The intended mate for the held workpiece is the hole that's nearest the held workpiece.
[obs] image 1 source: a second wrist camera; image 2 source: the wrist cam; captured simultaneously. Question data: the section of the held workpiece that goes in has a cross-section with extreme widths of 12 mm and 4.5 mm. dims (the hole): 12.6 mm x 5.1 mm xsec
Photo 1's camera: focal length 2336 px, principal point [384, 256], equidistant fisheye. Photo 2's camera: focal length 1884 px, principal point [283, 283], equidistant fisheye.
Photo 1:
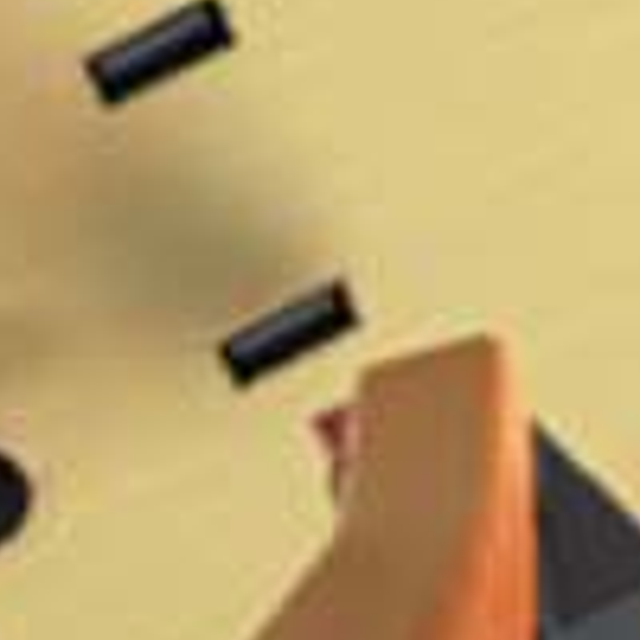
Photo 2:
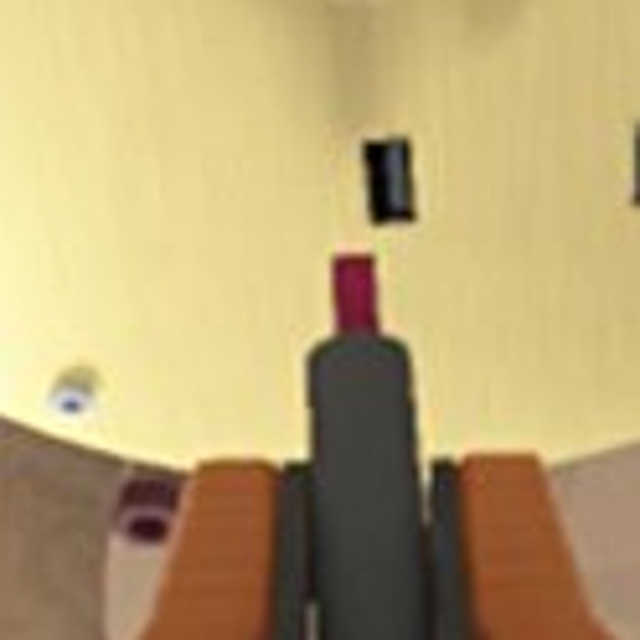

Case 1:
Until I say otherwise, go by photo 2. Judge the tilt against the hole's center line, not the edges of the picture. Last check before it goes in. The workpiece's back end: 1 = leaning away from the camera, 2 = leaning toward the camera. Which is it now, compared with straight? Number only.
2
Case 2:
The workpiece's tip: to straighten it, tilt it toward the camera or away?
Toward, by 2.6°.
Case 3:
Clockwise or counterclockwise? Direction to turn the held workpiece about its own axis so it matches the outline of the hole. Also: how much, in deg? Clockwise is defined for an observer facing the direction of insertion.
3.2 deg counterclockwise
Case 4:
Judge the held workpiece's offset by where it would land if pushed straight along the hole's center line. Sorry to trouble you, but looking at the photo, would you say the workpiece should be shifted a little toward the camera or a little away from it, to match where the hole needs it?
toward
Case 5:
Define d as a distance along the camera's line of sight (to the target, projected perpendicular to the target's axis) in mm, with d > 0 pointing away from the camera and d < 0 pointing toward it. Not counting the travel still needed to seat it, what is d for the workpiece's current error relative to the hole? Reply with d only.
2.6
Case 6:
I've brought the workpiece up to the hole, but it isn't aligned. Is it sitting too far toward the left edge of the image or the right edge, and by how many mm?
The left edge, 4.1 mm
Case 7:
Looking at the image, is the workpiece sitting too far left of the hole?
Yes
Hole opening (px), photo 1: [288, 334]
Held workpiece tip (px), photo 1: [382, 410]
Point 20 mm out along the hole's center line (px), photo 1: [367, 412]
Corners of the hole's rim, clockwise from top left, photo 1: [212, 344], [341, 275], [363, 325], [235, 393]
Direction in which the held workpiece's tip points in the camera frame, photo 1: [-0.30, -0.28, 0.91]
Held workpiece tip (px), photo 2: [354, 295]
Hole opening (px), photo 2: [389, 182]
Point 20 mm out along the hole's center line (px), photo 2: [398, 331]
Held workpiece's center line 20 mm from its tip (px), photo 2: [363, 452]
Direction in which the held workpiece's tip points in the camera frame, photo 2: [-0.02, -0.71, 0.70]
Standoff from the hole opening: 1.28 cm
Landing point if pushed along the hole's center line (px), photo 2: [350, 202]
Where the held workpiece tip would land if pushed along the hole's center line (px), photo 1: [331, 361]
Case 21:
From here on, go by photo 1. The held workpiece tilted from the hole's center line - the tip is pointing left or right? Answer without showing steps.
Right
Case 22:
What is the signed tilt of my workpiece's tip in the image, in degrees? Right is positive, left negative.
2.8°
